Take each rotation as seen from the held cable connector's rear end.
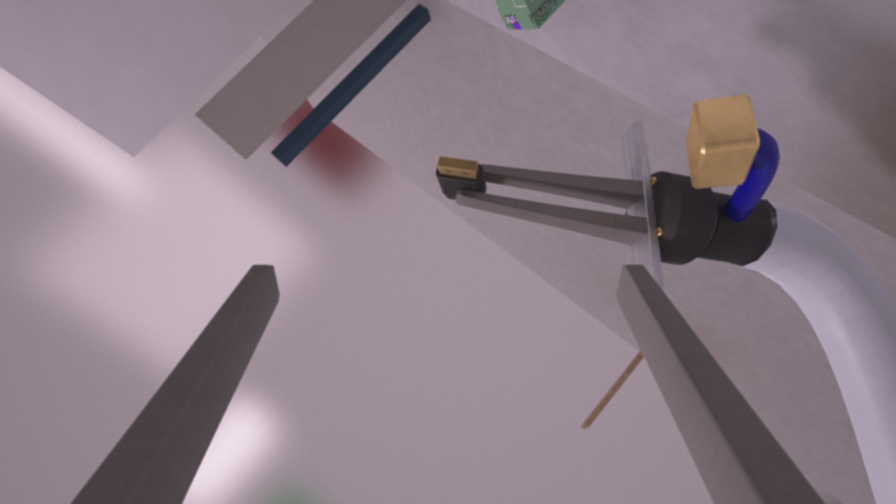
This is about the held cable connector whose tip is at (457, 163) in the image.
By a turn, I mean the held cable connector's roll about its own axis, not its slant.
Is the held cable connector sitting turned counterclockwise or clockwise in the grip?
Counterclockwise
